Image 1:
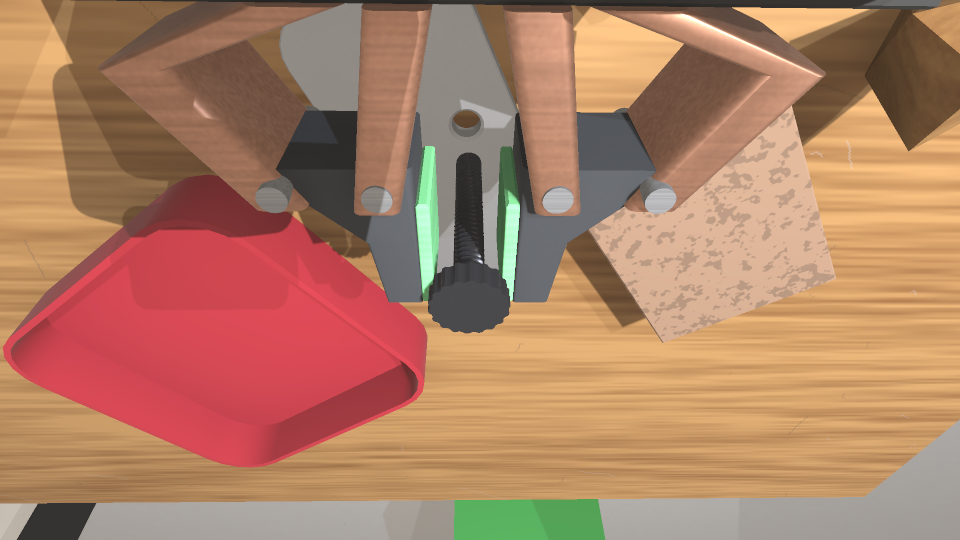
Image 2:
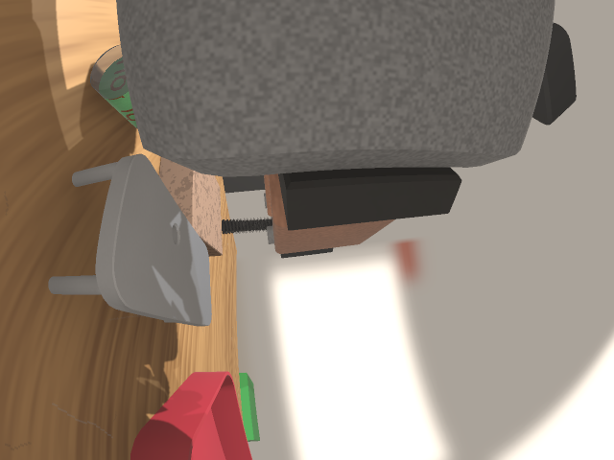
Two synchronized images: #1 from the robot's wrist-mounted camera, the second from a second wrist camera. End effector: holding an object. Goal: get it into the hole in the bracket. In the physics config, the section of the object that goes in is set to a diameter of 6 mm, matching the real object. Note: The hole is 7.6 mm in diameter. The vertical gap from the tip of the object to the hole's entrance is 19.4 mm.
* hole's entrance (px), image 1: (466, 125)
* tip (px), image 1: (468, 162)
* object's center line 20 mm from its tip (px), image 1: (468, 219)
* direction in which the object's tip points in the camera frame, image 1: [-0.02, -0.72, 0.69]
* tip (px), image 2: (222, 227)
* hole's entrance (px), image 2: (176, 234)
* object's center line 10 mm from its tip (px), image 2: (248, 225)
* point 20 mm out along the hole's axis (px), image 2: (224, 229)
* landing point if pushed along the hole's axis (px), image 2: (175, 231)
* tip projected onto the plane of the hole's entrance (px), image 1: (468, 121)
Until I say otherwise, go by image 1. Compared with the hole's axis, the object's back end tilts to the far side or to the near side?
far side
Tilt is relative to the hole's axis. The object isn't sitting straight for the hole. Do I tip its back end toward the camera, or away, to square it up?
Toward
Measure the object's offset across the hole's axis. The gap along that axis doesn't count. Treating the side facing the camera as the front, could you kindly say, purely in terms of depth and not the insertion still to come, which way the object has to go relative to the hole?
Toward the back
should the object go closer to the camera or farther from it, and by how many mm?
farther from the camera, 1.1 mm
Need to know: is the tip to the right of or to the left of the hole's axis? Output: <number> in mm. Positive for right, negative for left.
+0.6
